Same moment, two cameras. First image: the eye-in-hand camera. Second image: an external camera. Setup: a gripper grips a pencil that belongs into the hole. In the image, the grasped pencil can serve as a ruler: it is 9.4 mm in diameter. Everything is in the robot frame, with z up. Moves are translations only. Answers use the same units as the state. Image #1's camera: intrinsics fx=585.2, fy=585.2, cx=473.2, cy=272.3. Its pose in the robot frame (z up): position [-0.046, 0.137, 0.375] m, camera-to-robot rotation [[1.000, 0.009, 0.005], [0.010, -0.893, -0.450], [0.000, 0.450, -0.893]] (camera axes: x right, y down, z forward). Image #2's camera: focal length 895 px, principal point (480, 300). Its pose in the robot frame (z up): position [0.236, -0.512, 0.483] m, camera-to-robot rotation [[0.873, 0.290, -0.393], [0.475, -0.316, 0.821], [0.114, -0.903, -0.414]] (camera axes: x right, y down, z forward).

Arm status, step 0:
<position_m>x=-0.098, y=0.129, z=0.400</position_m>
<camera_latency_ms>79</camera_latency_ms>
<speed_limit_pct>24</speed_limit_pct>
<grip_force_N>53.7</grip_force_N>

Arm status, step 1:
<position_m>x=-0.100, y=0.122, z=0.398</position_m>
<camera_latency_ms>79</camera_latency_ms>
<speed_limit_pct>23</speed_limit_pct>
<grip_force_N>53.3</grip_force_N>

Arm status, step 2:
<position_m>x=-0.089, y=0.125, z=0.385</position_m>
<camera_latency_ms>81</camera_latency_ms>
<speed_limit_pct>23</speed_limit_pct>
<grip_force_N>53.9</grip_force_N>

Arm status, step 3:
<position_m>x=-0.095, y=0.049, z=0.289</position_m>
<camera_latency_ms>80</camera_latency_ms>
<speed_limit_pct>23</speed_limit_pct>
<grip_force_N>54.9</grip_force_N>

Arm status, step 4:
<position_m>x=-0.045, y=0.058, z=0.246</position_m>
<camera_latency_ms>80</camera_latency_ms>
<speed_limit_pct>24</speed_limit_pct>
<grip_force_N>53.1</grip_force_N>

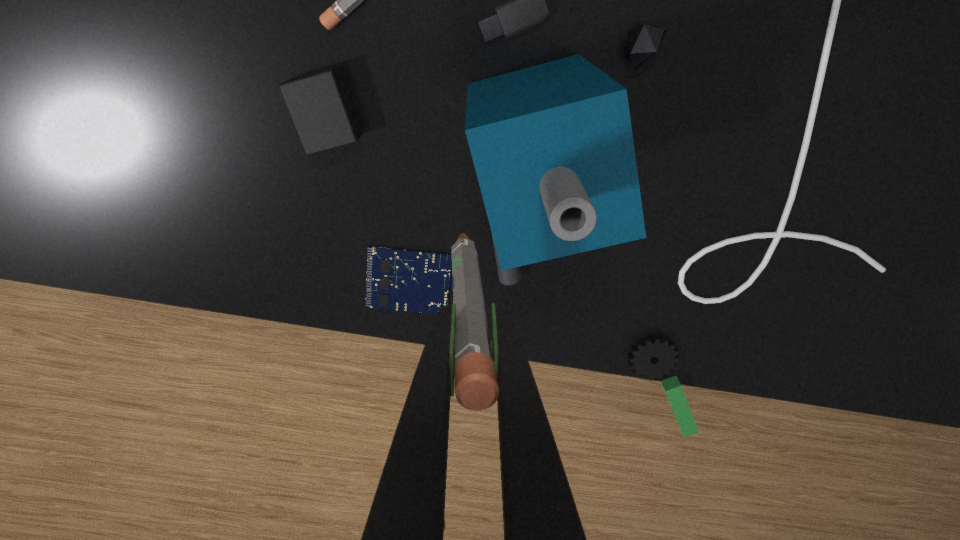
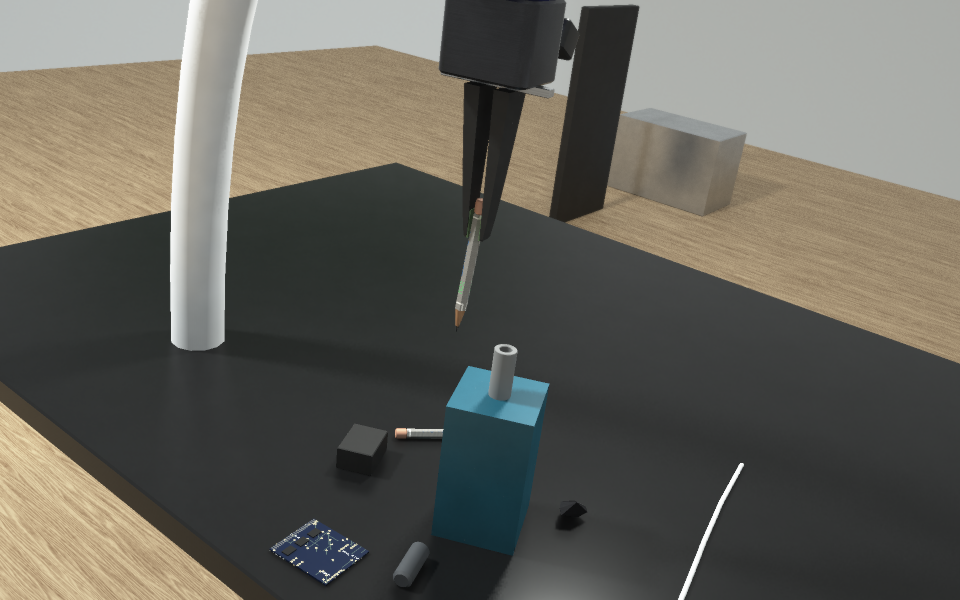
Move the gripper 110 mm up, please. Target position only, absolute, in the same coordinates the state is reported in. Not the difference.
x=-0.045, y=0.058, z=0.356

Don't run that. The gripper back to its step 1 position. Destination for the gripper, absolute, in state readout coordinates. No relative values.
x=-0.100, y=0.122, z=0.398
